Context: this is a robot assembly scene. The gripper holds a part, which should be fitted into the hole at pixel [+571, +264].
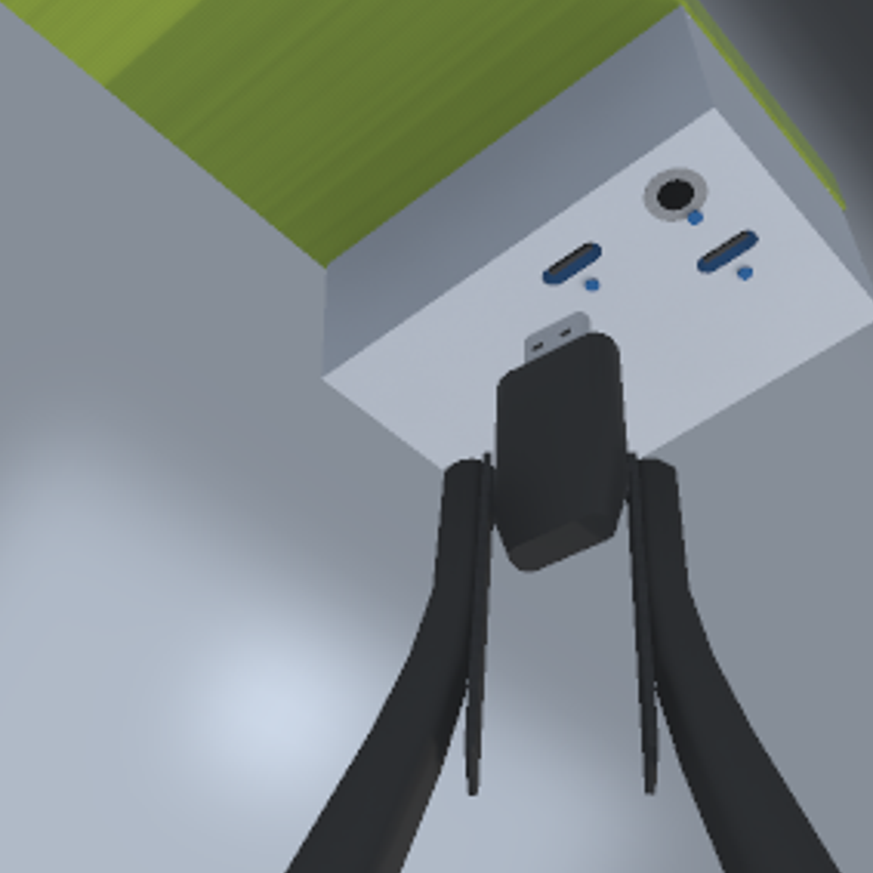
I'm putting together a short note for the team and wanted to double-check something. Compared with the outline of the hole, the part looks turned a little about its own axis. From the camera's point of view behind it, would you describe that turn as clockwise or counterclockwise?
Clockwise

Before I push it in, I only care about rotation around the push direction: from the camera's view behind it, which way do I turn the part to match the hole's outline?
Counterclockwise

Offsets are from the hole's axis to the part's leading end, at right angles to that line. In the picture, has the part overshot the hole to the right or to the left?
It has overshot to the left.

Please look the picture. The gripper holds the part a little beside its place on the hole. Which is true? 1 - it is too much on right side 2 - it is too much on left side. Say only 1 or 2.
2

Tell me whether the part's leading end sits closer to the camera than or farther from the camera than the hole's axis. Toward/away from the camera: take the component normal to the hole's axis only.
Closer

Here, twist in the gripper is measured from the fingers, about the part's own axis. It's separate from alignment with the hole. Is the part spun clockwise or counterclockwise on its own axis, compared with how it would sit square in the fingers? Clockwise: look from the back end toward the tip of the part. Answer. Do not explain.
Counterclockwise

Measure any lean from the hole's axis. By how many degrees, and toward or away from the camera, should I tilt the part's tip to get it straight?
5.8 degrees, toward the camera.

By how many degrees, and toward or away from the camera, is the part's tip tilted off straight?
5.8 degrees, away from the camera.

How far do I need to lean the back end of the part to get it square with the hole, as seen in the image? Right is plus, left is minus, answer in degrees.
3.9°

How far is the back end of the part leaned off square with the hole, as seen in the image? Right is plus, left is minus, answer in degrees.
-3.9°

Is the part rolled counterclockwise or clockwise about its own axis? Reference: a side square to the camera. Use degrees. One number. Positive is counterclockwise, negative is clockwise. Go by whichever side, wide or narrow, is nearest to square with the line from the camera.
+29.9
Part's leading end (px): (557,330)
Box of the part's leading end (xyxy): [525, 310, 589, 349]
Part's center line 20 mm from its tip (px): (559,444)
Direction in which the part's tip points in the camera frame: [-0.01, -0.64, 0.77]
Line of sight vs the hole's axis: 38.7°

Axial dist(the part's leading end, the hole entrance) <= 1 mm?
No
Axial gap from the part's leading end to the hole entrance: 20.0 mm
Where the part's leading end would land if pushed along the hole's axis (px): (542,225)
